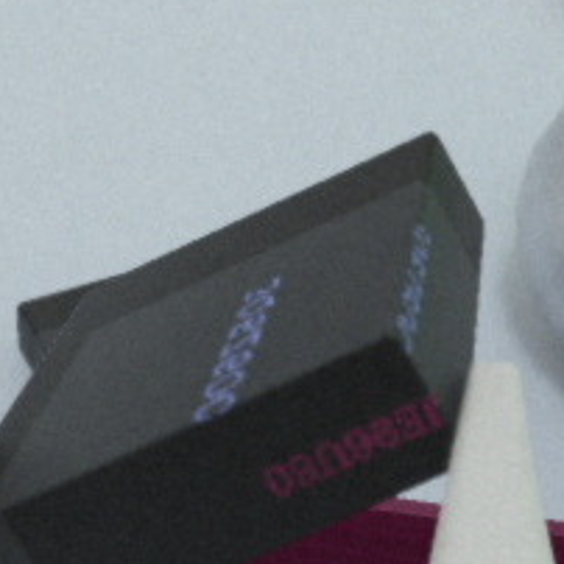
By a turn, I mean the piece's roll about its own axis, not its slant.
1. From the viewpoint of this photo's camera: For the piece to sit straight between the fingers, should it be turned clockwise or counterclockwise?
clockwise
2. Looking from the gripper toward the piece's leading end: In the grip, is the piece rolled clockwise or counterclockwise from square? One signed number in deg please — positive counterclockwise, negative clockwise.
26
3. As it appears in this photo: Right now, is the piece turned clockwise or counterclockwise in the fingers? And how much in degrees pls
counterclockwise, 26°
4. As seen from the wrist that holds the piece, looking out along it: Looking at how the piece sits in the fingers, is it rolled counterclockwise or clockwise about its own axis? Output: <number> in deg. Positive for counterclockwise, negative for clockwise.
26
